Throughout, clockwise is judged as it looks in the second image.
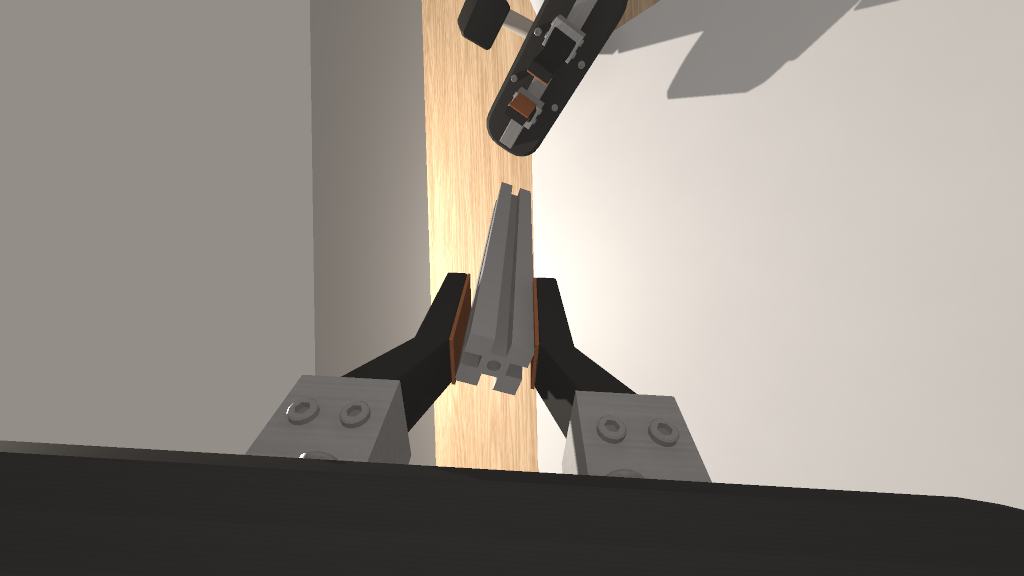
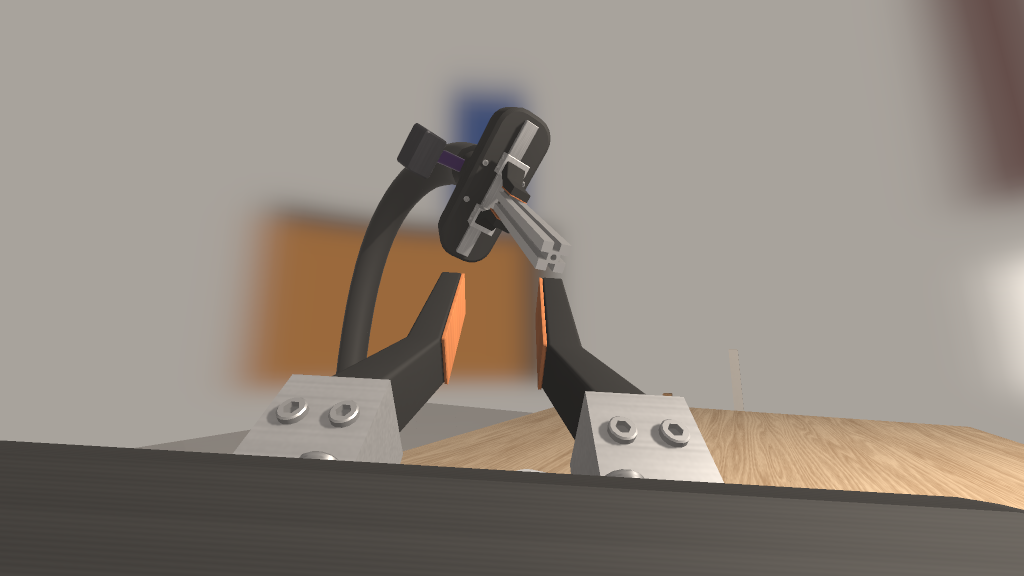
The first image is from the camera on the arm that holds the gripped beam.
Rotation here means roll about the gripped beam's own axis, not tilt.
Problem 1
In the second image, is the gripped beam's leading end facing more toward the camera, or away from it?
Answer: toward
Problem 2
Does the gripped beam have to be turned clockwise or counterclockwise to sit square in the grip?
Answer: clockwise
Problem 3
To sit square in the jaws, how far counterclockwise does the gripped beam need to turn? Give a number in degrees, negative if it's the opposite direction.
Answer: -15
